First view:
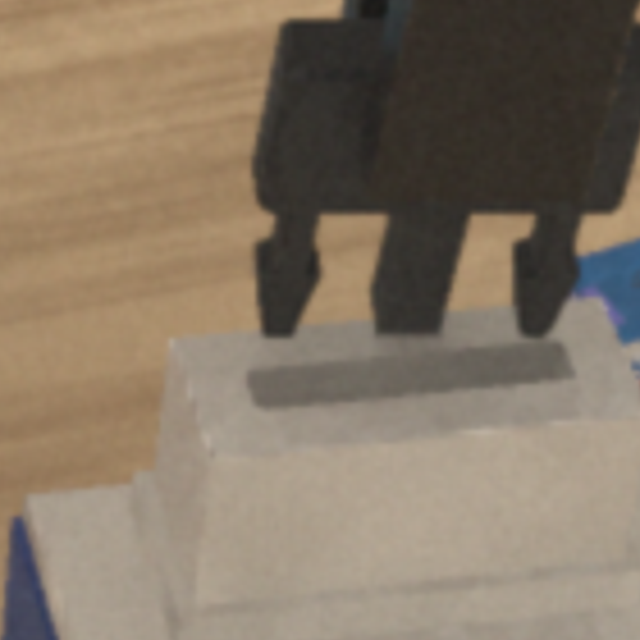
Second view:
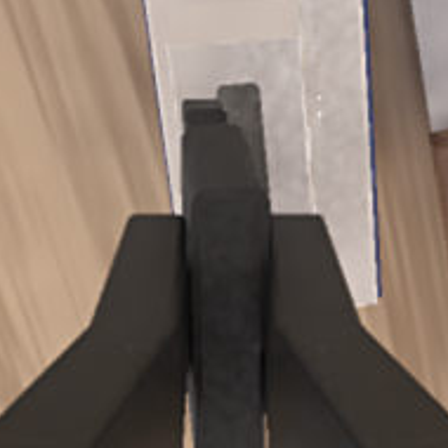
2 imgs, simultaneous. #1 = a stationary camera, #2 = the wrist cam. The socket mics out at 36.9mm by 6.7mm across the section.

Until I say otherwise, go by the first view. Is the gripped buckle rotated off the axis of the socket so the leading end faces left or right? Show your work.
Leading end at (403, 316)
10 mm back along its center line: (418, 258)
If it were straight, that would be at (413, 249)
The difference has a component of 5.8 px right
At about 9.13 px/mm, that's 5.8 / 9.13 = 0.6 mm
Its rear end leans asin(0.6 / 10) = 3° that way, so its leading end points left
Answer: left
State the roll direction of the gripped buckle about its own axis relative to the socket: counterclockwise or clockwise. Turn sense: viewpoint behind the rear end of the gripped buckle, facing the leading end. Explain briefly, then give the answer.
Across its leading end, its midline runs from (259, 317) to (546, 316)
Matched to the socket, that would run from (261, 329) to (543, 304)
So it's rolled about 6° clockwise
Answer: clockwise
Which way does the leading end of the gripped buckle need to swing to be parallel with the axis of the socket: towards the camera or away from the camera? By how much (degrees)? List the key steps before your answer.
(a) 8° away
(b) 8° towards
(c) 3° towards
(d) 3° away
If it were straight, the gripped buckle would be seen about 49° from end-on
It's seen about 41° from end-on
Its rear end leans 49 - 41 = 8° towards the camera, so its leading end points away from the camera
Answer: b
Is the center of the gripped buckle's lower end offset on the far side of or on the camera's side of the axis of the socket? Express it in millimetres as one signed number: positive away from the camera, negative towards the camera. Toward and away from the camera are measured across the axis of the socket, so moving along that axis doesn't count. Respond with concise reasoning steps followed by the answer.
The first view: leading end at (403, 316), socket at (410, 374)
The second view: leading end at (202, 199), socket at (248, 195)
Let g be the gap along the axis, d the offset away from the first view's camera, and s the offset to the right in the first view
s ≈ -1.8 mm
In the first view it looks 6.2 mm out along the axis: 0.74 g + 0.67 d = 6.2
In the second view it looks -7.2 mm across the axis (right is positive): -0.98 d + 0.2 s = -7.2
Solving: g = 2.1 mm, d = 7.0 mm
Answer: 7.0
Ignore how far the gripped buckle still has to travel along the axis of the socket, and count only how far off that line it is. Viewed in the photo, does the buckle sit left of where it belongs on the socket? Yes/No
Yes
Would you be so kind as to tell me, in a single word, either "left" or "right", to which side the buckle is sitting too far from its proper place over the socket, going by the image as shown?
left
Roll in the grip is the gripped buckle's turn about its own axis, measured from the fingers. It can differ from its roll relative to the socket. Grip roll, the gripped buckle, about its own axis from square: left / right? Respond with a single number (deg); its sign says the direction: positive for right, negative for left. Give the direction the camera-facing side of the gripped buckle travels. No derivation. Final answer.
0
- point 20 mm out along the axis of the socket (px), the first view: (431, 238)
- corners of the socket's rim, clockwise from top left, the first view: (241, 370), (561, 338), (578, 379), (256, 411)
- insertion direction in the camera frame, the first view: [-0.08, 0.73, 0.67]
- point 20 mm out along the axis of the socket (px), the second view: (244, 253)
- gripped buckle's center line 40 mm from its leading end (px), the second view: (227, 325)
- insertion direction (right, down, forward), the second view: [0.05, -0.47, 0.88]
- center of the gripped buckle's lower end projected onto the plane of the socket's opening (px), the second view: (203, 193)
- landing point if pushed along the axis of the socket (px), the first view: (401, 330)
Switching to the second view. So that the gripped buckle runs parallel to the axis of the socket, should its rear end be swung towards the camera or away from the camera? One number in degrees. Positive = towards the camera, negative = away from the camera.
-2
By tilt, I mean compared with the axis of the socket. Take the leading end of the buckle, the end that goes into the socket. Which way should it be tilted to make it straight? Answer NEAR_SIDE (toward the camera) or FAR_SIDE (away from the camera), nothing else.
NEAR_SIDE
